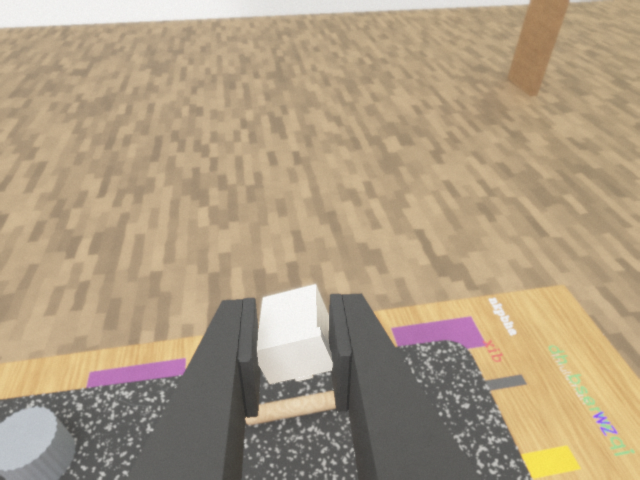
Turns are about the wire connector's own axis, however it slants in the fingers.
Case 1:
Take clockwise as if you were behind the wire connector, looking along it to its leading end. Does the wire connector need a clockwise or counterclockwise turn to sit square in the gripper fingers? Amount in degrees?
Clockwise, 18 deg
